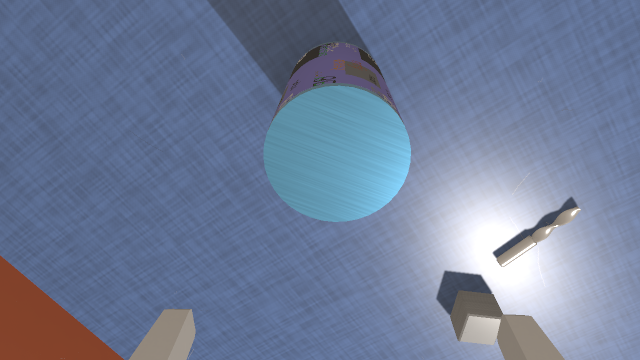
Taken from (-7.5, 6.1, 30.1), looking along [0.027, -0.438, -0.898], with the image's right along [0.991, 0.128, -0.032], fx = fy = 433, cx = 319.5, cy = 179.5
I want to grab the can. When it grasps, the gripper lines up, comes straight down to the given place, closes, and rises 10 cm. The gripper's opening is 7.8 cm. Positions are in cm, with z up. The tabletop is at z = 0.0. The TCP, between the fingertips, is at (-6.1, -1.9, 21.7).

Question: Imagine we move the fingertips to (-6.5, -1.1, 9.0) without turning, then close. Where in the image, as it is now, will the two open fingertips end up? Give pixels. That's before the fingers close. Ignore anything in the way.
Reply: (259, 128) and (412, 129)

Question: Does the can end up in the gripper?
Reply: Yes
